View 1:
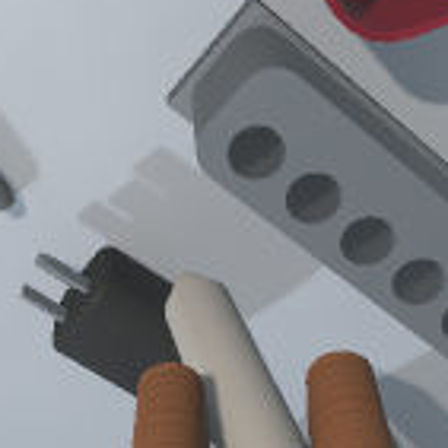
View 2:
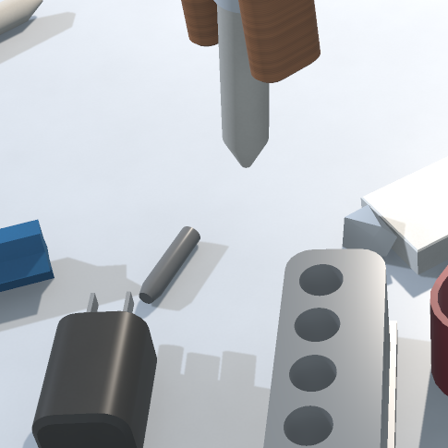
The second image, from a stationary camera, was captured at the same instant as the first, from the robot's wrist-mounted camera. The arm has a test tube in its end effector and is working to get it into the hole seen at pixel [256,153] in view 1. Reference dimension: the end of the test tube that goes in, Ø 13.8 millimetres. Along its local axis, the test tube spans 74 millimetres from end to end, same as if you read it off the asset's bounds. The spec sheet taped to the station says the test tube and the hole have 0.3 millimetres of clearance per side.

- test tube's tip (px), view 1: (185,278)
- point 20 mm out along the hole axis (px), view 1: (264,186)
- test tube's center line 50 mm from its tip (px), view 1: (250,423)
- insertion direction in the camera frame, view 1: [-0.02, -0.50, 0.86]
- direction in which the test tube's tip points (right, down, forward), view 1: [-0.21, -0.48, 0.85]
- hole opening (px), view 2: (321,279)
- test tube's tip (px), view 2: (246,163)
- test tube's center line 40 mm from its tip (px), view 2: (244,67)
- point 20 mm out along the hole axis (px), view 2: (316,235)
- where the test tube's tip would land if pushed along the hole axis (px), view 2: (262,264)
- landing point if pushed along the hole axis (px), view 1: (181,193)
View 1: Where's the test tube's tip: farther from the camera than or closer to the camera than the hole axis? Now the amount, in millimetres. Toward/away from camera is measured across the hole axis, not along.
farther, 7.9 mm
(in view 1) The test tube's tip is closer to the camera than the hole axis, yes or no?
no
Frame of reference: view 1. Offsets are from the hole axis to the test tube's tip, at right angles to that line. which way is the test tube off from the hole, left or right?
left
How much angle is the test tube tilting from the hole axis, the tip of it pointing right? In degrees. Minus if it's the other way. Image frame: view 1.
-10.9
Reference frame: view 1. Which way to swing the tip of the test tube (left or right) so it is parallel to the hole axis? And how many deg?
right, 10.9°
